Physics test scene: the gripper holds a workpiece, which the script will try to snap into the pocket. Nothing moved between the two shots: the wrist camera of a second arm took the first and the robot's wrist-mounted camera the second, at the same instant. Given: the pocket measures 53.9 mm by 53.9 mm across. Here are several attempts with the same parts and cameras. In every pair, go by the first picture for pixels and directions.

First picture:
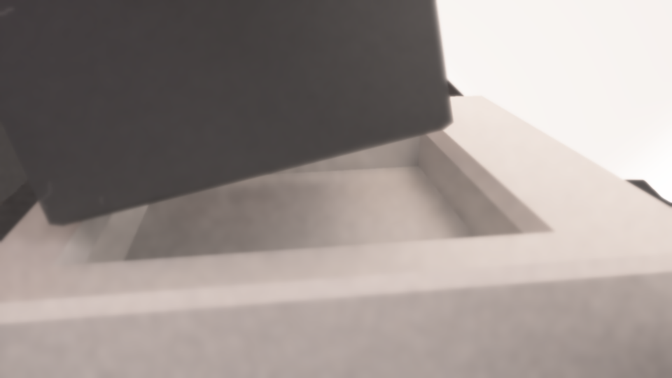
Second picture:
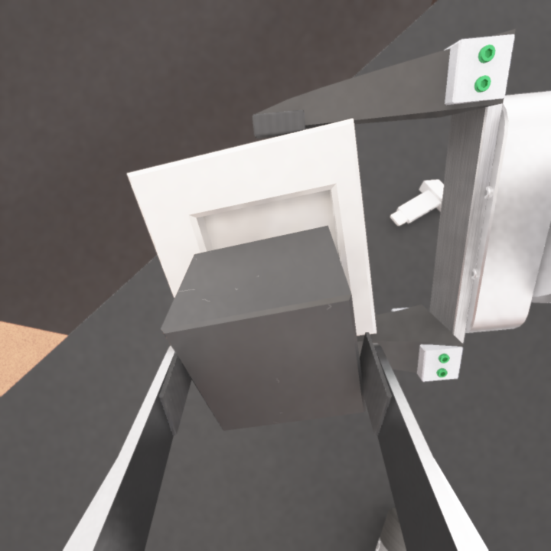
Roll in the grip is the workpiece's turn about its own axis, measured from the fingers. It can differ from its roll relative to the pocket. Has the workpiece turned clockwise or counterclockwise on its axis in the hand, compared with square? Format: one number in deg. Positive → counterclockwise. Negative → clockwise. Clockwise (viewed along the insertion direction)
13
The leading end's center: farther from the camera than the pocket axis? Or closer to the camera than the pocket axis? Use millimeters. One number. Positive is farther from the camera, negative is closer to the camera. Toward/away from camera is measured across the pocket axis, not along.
1.0
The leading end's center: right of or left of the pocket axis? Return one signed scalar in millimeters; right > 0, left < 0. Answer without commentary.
-6.7
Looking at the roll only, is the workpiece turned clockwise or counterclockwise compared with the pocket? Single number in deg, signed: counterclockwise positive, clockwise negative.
1
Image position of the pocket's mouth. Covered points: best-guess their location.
[298, 167]
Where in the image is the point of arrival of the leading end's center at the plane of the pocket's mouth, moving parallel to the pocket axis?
[256, 167]

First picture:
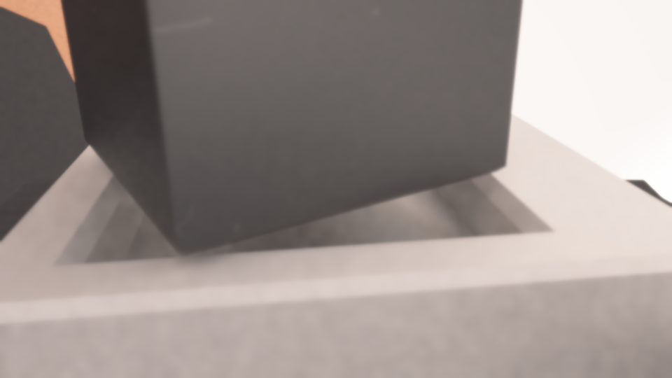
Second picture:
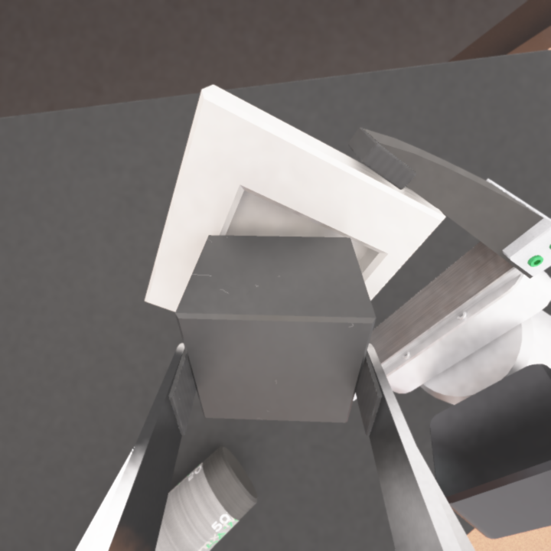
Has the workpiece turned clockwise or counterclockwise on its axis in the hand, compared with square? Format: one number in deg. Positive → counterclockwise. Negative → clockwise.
0
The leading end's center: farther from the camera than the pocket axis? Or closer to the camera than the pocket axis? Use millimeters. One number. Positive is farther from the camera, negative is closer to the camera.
-0.3
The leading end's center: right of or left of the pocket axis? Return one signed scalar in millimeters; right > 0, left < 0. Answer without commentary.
-3.0
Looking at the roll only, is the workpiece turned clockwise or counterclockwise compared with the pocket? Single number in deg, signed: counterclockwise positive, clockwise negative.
25
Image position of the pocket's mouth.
[298, 167]
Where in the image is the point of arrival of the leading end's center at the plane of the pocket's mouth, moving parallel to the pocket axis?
[280, 168]

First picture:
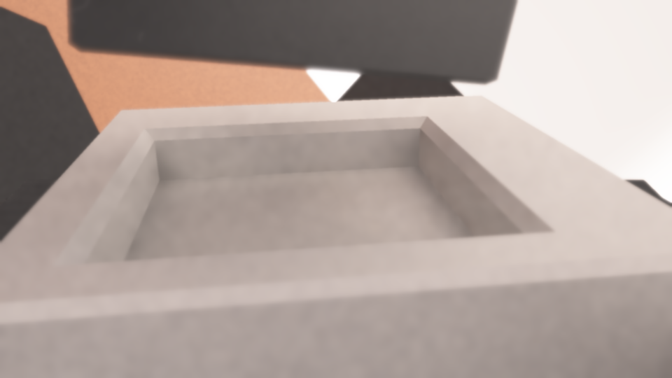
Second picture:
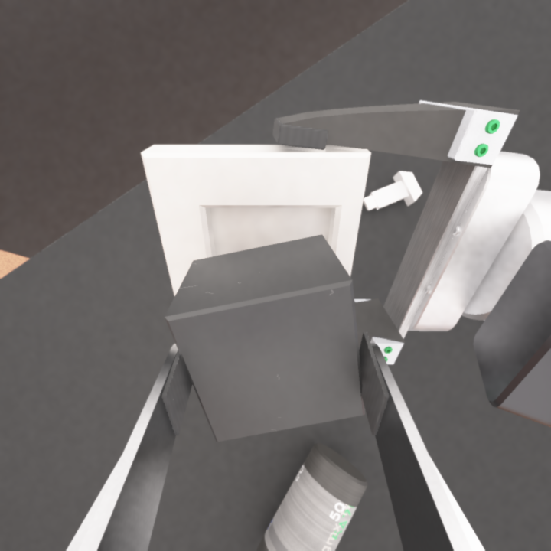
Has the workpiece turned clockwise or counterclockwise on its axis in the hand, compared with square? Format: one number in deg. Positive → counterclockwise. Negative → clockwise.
11
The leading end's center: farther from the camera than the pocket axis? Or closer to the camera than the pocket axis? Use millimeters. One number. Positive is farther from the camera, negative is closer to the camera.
0.0
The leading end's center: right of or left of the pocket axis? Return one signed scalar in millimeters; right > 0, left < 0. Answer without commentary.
-4.2
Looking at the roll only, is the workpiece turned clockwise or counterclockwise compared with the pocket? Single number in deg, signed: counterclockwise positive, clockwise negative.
11
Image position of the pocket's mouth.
[298, 167]
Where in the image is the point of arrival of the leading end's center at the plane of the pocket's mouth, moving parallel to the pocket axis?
[272, 168]
